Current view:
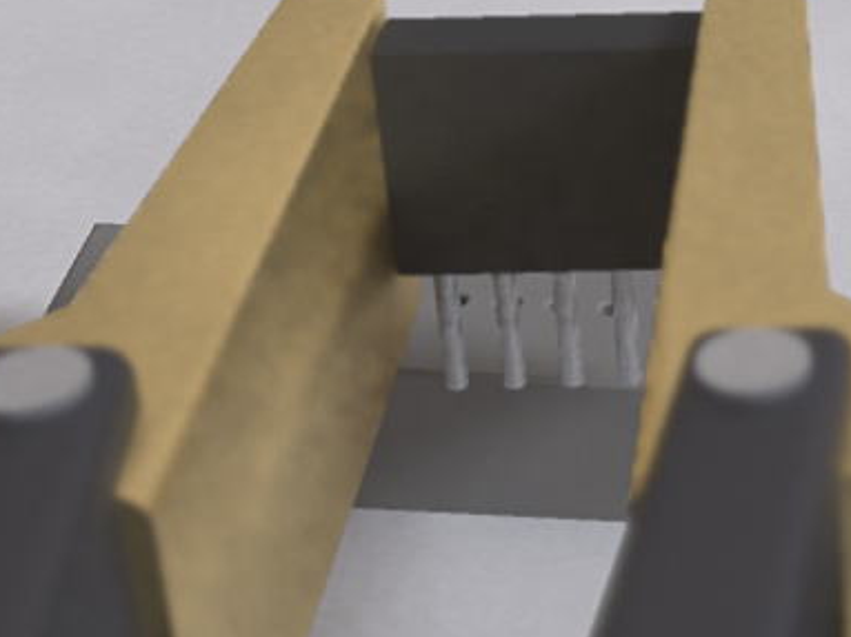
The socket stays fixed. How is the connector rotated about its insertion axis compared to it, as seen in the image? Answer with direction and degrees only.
clockwise 2 degrees
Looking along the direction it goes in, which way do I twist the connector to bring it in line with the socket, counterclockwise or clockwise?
Twist it 2° counterclockwise.
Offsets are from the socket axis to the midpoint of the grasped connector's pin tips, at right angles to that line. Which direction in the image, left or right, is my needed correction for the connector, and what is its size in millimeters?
Left, 4.3 mm
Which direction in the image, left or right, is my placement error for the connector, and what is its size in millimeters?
Right, 4.3 mm
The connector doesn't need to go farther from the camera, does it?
Yes, it does.
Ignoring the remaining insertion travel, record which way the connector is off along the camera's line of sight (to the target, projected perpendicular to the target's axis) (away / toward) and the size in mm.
Toward, 15.0 mm
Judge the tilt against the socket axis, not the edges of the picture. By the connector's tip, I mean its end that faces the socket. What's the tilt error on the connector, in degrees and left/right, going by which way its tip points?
7° right
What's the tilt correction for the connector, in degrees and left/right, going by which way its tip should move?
7° left
